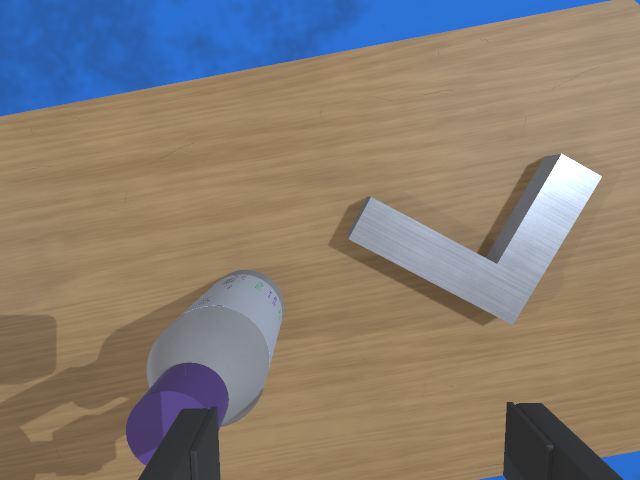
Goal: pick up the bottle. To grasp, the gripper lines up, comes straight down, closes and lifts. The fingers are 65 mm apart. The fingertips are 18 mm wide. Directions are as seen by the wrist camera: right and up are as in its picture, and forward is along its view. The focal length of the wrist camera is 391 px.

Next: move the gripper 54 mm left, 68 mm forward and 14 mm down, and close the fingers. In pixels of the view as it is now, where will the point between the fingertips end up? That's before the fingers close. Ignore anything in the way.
(209, 388)

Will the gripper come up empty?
No
